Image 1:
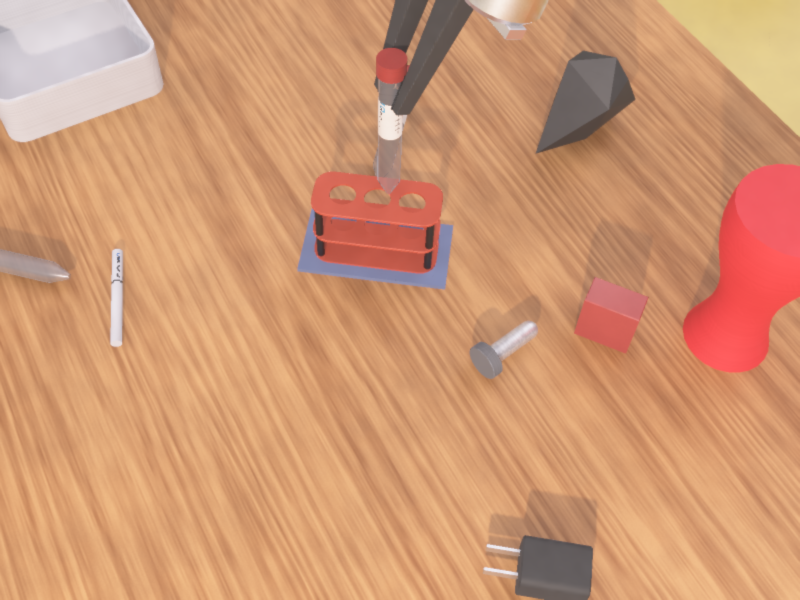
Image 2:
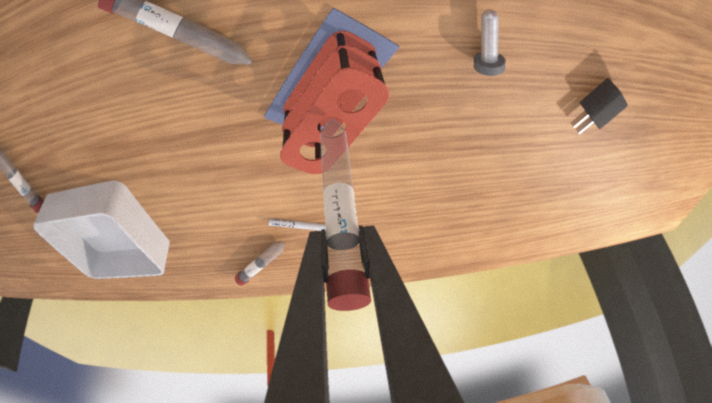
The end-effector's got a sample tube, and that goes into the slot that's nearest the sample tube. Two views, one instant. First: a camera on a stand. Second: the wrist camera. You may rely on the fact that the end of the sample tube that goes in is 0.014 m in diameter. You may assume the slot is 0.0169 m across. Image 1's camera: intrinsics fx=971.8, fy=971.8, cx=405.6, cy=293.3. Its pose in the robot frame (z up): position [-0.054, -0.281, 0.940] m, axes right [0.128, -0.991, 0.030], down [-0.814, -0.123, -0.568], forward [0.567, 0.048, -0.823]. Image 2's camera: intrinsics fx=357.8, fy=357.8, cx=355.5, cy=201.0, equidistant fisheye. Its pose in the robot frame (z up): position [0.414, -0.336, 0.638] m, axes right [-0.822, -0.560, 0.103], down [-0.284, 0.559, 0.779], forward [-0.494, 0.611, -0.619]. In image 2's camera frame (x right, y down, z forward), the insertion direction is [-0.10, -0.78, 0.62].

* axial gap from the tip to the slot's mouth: 2.7 mm
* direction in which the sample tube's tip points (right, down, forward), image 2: [-0.10, -0.78, 0.62]

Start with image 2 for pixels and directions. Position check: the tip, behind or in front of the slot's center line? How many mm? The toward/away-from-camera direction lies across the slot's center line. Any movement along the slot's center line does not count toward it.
7.5 mm in front

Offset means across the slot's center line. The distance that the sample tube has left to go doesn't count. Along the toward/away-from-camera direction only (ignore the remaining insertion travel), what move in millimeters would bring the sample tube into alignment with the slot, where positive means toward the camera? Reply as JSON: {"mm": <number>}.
{"mm": -7.5}
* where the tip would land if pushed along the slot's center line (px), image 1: (388,194)
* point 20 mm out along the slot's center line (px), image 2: (333,151)
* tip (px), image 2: (331,120)
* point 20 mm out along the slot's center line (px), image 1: (377,176)
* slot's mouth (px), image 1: (377,198)
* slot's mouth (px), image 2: (331,127)
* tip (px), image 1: (388,191)

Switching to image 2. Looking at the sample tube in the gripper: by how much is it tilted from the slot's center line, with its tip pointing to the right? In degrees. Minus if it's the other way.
0
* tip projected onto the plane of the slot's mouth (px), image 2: (331,117)
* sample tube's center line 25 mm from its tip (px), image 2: (334,150)
